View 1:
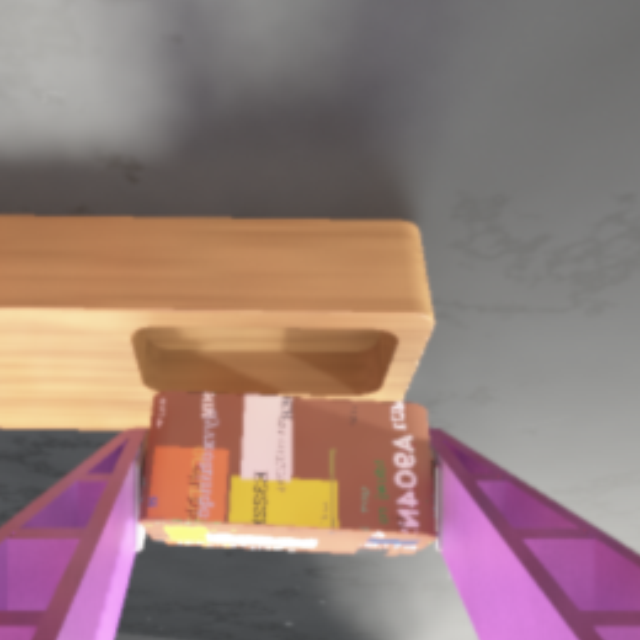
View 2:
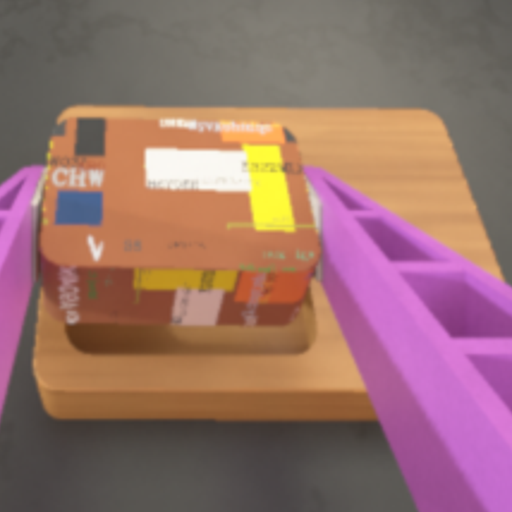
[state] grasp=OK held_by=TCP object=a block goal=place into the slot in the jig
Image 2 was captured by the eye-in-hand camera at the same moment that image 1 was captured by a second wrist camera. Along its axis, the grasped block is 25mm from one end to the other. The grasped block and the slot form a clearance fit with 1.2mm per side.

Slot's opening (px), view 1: (263, 364)
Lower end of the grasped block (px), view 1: (286, 418)
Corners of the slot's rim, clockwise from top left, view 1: (126, 325), (403, 329), (379, 396), (145, 393)
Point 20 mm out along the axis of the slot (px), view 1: (263, 448)
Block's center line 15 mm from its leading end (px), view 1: (285, 488)
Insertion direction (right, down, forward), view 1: [0.02, -0.76, 0.65]
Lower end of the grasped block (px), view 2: (169, 245)
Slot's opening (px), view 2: (187, 268)
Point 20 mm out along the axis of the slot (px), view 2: (193, 234)
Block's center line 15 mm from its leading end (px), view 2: (174, 211)
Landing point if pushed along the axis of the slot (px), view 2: (167, 266)
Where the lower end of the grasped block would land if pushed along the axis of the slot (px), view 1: (285, 364)

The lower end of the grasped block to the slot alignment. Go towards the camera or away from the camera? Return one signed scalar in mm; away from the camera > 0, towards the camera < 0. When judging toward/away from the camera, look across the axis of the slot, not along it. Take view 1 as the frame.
-0.5

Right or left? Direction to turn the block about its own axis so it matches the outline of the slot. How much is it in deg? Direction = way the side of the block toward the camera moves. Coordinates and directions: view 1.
0°

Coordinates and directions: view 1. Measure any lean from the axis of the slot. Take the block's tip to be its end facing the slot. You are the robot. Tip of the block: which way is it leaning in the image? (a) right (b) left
a

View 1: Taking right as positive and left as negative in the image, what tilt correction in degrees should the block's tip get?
-2°

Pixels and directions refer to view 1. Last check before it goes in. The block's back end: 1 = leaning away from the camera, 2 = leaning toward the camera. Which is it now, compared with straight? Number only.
1

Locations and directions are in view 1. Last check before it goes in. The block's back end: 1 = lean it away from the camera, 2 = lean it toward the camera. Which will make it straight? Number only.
2
